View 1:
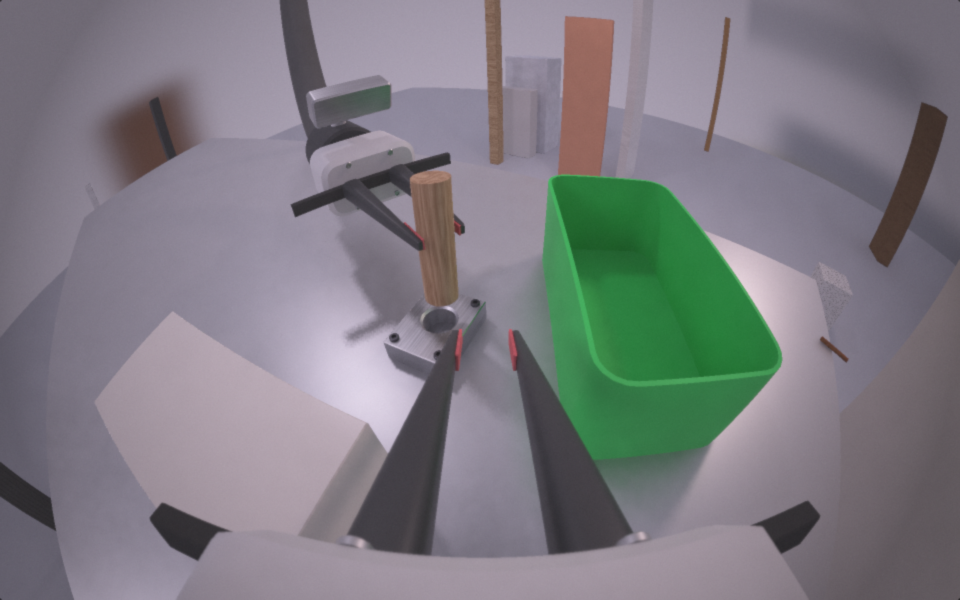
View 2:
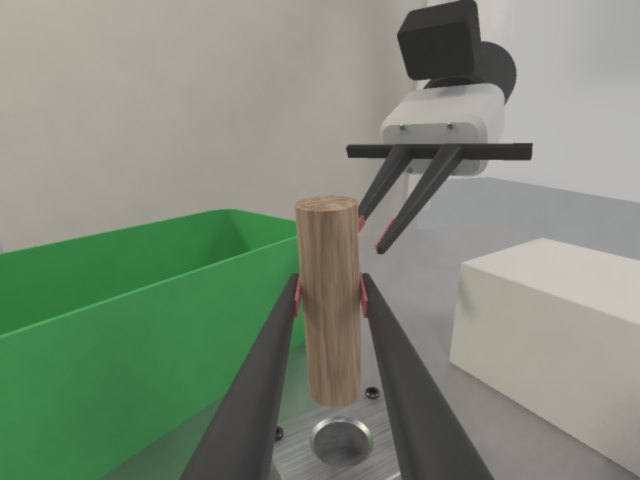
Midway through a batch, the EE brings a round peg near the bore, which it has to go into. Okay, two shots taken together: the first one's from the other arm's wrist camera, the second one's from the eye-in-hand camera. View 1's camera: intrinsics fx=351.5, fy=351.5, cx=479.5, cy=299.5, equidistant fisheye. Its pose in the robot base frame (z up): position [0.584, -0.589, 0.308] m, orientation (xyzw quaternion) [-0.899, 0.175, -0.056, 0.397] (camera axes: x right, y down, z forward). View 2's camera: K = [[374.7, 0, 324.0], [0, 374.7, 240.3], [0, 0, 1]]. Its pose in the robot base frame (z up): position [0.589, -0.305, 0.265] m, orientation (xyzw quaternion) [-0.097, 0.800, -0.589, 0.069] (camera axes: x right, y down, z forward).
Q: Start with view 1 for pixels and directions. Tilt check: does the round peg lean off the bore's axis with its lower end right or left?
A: Left
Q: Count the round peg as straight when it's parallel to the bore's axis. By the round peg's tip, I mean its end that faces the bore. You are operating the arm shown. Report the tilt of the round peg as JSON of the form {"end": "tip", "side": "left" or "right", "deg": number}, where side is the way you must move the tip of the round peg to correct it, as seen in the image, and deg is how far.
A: {"end": "tip", "side": "right", "deg": 2}
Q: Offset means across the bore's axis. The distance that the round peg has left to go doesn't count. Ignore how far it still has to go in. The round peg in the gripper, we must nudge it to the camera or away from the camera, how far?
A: Away from the camera, 2.5 mm.
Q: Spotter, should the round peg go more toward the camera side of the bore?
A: No
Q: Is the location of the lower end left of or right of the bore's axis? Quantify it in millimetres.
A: 3.9 mm right
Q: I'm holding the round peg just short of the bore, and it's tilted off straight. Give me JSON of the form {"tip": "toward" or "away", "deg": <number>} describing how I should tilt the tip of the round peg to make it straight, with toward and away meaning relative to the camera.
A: {"tip": "away", "deg": 4}
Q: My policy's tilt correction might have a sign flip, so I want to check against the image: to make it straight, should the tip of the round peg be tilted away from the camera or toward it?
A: The tip should be tilted away from the camera.
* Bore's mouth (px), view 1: x=439, y=319
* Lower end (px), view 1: x=441, y=295
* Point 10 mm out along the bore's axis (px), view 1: x=437, y=308
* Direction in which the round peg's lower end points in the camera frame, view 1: [0.02, 0.78, 0.63]
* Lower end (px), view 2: x=335, y=388
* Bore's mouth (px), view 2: x=341, y=440
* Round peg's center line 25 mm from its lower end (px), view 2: x=332, y=334
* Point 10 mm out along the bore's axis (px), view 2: x=341, y=420
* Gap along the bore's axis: 22.4 mm
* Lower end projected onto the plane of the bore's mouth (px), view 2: x=334, y=432
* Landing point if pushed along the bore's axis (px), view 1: x=445, y=320
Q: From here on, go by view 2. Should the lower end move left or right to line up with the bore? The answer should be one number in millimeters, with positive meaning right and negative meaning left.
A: +2.8
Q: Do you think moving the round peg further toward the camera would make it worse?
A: No
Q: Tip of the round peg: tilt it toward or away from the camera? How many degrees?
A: Toward, 3°
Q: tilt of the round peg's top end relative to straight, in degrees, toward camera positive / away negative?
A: +3°
